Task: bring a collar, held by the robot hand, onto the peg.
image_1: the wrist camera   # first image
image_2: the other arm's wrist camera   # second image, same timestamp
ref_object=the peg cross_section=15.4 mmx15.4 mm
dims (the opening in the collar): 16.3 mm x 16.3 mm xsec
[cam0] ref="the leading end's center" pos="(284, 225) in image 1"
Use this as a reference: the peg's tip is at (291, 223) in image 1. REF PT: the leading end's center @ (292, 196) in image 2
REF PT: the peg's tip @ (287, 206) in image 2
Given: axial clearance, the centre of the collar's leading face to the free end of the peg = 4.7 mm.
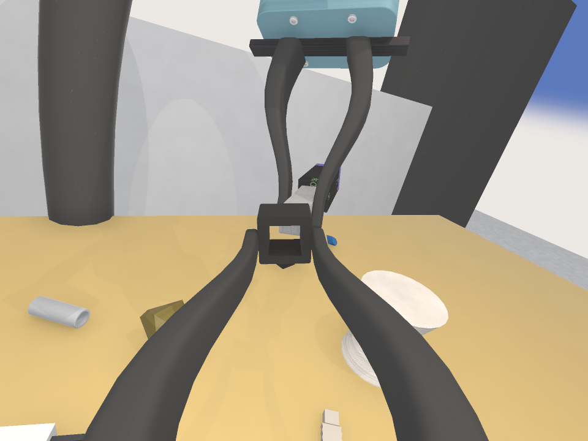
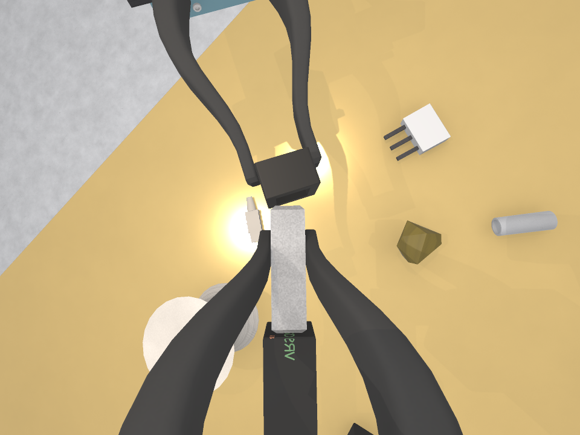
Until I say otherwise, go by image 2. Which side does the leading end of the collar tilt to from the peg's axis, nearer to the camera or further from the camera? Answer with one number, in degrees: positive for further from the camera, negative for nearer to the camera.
-4
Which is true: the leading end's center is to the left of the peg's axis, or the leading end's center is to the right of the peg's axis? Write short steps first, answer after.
Leading end at (292, 196), peg at (287, 206)
Gap along the axis ≈ 4.7 mm
Pushed straight on, it lands at (292, 206)
Its miss has a component of 5.2 px to the right
Scale that way ≈ 2.1 px/mm
Offset = 5.2 / 2.1 = 2.5 mm
Answer: right
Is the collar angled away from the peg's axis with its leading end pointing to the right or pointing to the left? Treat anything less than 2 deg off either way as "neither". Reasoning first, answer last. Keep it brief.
Leading end at (292, 196)
10 mm back along its center line: (286, 177)
If it were straight, that would be at (292, 176)
The difference has a component of 6.1 px to the left
At about 2.08 px/mm, that's 6.1 / 2.08 = 2.9 mm
Its tail end leans asin(2.9 / 10) = 17° that way, so its leading end points to the right
Answer: right
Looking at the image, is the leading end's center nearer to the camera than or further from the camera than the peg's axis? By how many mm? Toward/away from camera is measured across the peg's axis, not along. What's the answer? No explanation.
0.0 mm
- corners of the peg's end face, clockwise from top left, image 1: (281, 212), (302, 214), (301, 234), (281, 231)
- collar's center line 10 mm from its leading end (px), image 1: (284, 234)
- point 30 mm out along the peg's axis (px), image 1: (273, 246)
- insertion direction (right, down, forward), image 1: [0.26, -0.33, 0.91]
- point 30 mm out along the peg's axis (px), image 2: (286, 144)
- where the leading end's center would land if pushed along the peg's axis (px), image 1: (287, 222)
